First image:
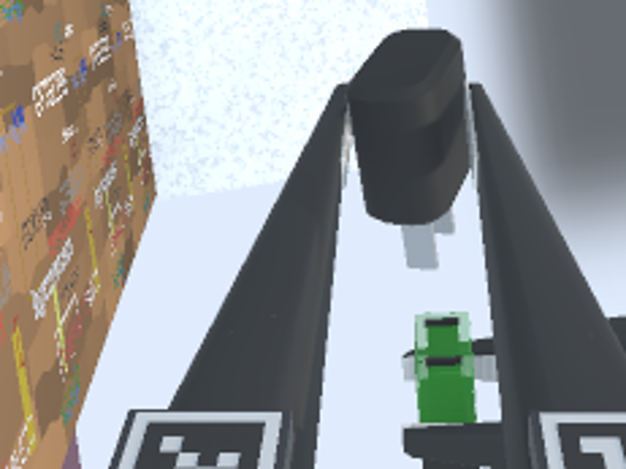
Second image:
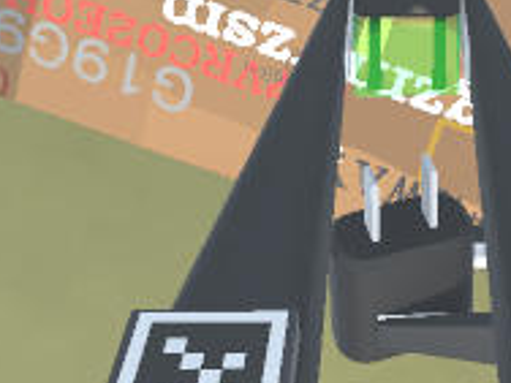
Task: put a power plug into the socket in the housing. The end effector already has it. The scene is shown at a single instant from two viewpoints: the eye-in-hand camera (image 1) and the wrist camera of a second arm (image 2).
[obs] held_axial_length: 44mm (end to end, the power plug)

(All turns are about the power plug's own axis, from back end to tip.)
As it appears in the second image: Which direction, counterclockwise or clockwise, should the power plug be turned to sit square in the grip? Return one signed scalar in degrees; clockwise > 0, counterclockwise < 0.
17.8

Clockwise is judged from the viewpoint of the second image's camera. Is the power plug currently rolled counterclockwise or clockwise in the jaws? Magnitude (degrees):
Counterclockwise, 17.8 degrees
